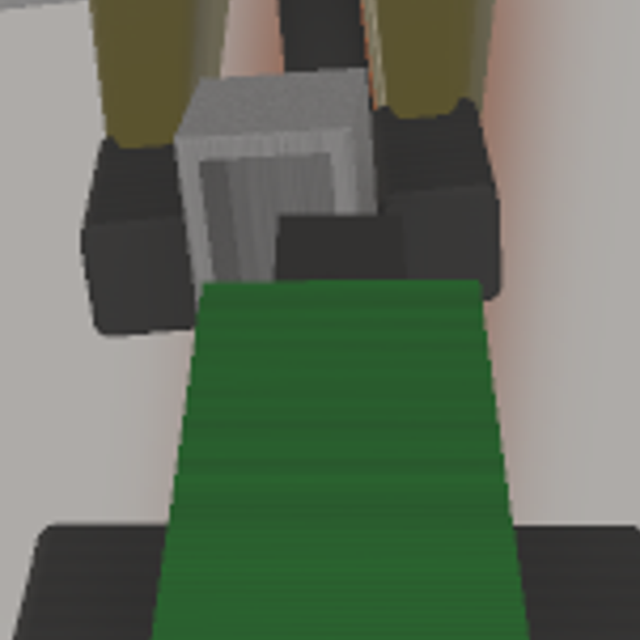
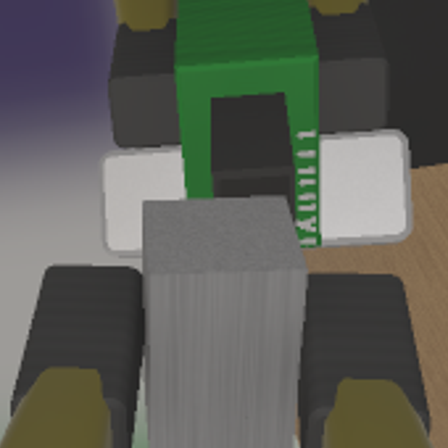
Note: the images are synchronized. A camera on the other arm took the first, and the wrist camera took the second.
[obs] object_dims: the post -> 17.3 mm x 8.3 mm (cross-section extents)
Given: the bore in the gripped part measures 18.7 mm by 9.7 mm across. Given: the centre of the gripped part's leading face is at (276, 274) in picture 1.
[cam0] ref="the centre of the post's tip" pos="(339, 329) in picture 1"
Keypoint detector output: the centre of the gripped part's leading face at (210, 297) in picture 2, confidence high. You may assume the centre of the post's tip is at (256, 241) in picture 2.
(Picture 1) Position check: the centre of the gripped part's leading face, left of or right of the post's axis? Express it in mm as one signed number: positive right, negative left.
-5

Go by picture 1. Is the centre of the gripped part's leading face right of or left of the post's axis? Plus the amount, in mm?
Left, 5 mm

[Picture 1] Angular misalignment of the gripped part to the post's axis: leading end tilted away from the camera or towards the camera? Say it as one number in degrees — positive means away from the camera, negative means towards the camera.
0

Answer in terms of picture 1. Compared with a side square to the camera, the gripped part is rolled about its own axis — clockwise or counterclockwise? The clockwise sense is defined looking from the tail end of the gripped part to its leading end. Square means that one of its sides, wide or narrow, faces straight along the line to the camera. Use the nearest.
Clockwise

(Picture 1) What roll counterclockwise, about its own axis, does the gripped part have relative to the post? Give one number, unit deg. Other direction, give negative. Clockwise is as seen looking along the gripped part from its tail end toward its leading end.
-5

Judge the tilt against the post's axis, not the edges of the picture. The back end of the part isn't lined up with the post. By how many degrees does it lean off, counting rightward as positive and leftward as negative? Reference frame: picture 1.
+5°

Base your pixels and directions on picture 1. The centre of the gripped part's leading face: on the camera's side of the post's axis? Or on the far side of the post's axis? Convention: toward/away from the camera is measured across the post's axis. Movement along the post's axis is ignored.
Far side

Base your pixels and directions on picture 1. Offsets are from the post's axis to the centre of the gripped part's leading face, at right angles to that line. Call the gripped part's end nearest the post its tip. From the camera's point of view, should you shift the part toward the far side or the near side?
The near side
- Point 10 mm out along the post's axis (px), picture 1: (339, 266)
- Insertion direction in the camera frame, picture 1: [-0.08, 0.56, -0.83]
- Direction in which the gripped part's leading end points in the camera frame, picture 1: [-0.17, 0.56, -0.81]
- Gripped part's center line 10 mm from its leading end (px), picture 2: (221, 360)
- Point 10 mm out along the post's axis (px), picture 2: (260, 296)
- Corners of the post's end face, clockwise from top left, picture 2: (211, 171), (294, 165), (298, 307), (221, 311)
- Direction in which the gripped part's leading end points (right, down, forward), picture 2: [-0.02, -0.56, 0.83]
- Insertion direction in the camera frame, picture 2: [0.07, -0.56, 0.82]
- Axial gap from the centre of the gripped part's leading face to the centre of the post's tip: 11 mm
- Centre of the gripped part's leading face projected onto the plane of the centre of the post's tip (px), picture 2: (210, 234)
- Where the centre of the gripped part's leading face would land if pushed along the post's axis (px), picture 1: (271, 345)
